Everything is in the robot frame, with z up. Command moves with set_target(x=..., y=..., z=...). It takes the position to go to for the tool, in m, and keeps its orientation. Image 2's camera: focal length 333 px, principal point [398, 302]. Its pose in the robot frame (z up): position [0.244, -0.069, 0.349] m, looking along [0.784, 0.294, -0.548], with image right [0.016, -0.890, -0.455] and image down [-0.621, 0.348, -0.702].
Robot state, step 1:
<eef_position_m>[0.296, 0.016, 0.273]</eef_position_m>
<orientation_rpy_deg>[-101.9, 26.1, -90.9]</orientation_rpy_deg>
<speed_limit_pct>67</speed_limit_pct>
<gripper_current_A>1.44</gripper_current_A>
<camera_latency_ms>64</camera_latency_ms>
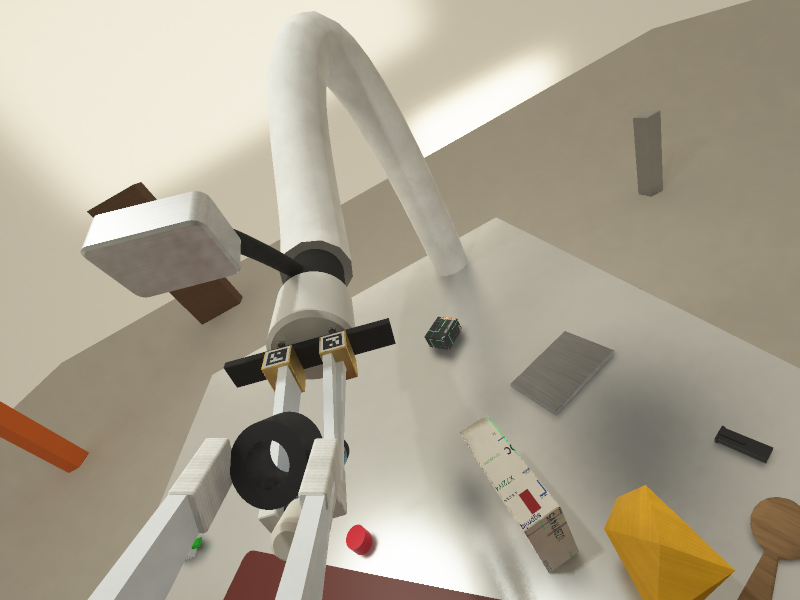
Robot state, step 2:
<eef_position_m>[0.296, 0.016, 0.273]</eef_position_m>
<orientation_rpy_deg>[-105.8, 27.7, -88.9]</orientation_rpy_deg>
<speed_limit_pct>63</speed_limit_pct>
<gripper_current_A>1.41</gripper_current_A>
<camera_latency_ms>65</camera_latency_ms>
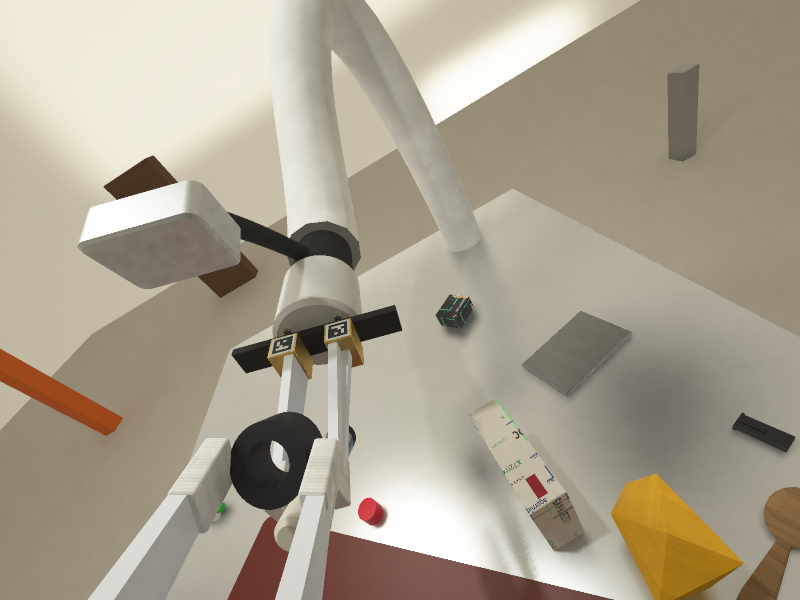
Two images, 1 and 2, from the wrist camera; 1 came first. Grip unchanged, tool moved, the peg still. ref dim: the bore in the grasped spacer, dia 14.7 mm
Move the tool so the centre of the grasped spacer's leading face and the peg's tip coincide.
set_target(x=0.278, y=0.030, z=0.247)
